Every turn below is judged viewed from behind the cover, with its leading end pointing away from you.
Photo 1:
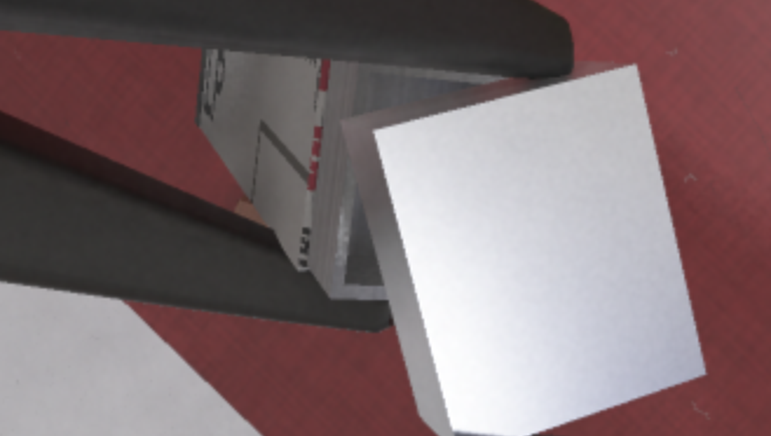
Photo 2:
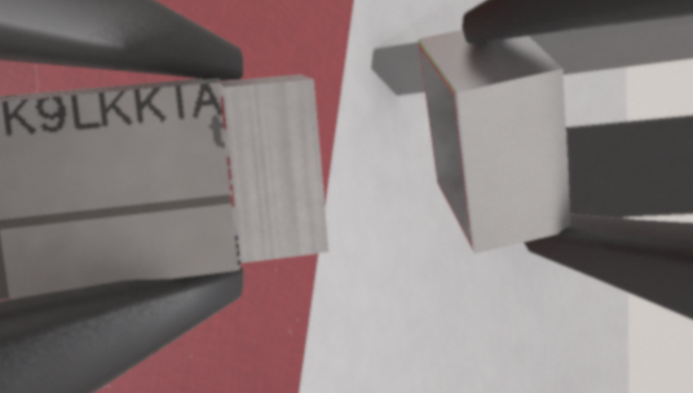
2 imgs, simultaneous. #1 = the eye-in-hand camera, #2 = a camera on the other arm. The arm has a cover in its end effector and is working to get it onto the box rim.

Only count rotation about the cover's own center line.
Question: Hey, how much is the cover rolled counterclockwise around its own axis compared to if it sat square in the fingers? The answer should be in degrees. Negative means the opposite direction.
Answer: 15
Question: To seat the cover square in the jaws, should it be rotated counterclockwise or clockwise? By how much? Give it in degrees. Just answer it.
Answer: 15° clockwise
